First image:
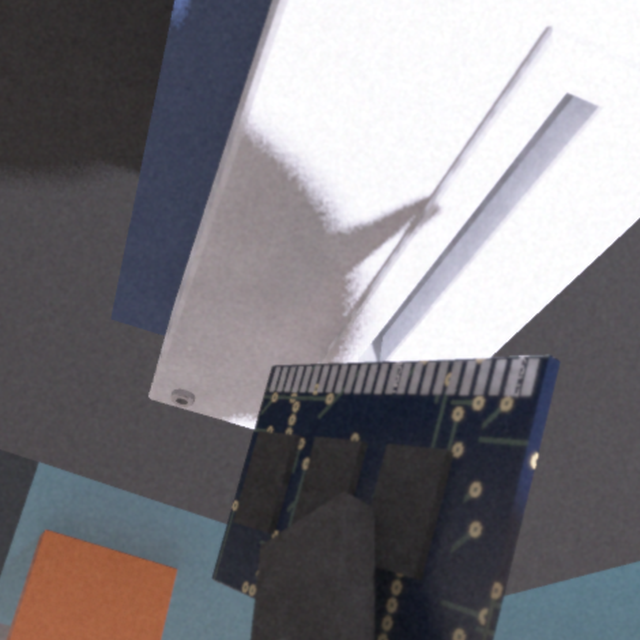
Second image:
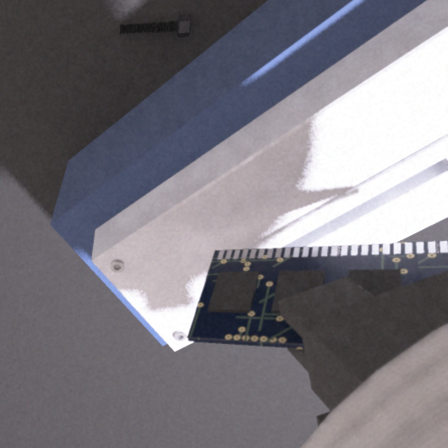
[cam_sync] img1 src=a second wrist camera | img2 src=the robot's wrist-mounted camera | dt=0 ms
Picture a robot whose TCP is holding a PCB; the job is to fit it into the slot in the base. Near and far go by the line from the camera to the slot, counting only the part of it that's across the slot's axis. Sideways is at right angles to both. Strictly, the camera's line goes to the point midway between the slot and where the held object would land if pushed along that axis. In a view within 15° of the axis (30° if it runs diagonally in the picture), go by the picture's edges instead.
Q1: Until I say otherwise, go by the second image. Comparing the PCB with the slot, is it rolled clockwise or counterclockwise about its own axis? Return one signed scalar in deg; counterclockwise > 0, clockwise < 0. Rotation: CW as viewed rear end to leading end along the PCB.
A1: -20

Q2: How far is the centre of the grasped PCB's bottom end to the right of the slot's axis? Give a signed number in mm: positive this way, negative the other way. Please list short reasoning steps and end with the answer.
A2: Leading end at (320, 247), slot at (337, 224)
Gap along the axis ≈ 12.2 mm
Pushed straight in, it lands at (306, 224)
Its miss has a component of 26.2 px left
Scale that way ≈ 4.4 px/mm
Offset = 26.2 / 4.4 = 6.0 mm
=> -6.0

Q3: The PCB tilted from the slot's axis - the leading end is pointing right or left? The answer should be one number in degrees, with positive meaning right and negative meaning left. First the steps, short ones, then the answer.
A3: Leading end at (320, 247)
10 mm back along its center line: (316, 276)
If it were straight, that would be at (333, 270)
The difference has a component of 18.1 px left
At about 4.93 px/mm, that's 18.1 / 4.93 = 3.7 mm
Its rear end leans asin(3.7 / 10) = 22° that way, so its leading end points right
=> 22

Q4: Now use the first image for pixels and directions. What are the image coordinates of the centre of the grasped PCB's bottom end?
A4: (385, 362)

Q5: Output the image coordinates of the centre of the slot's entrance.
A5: (450, 264)

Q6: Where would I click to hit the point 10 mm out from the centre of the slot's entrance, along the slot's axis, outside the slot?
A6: (444, 333)

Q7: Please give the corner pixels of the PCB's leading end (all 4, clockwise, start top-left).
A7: (274, 364), (545, 354), (556, 360), (283, 368)

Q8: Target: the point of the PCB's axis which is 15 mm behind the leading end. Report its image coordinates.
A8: (352, 486)

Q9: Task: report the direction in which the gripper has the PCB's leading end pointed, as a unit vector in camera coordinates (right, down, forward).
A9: [0.26, -0.96, 0.11]

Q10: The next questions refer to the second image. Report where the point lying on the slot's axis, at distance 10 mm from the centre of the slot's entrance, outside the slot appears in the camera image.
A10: (350, 243)

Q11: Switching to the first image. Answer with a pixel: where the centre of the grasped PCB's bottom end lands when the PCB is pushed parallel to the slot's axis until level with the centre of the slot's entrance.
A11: (395, 281)

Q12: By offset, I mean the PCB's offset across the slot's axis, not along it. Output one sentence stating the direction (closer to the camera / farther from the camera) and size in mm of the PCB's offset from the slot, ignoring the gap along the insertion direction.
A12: The PCB is 3.9 mm farther from the camera.

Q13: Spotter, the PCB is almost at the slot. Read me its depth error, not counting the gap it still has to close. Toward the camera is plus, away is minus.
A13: -3.9 mm
